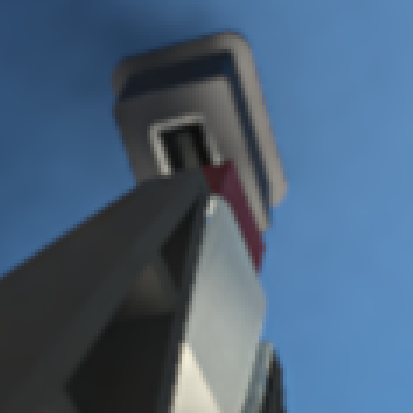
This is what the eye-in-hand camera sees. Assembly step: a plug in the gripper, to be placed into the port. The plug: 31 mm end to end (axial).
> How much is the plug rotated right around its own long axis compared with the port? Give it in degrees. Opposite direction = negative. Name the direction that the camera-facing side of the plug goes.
-3
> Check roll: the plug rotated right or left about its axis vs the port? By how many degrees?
3 deg left
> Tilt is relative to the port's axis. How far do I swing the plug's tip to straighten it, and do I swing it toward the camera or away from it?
6°, away from the camera
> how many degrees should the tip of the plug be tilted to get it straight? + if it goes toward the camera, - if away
-6°
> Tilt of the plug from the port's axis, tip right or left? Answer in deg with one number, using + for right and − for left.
7
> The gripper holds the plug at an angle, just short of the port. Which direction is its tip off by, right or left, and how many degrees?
Right, 7 degrees
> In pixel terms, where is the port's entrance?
x=192, y=169
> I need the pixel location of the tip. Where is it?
x=229, y=207
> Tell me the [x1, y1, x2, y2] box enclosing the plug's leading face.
[190, 157, 267, 255]
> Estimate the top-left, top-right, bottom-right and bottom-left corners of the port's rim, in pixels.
x=156, y=130, x=201, y=118, x=228, y=207, x=185, y=218
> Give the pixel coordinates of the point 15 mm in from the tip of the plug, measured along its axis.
x=201, y=286
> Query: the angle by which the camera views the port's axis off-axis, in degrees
23
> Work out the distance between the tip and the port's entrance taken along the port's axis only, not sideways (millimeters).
10
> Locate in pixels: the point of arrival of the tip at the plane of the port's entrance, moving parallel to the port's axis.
x=233, y=172
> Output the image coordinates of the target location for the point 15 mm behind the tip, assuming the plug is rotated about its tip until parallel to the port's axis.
x=222, y=275
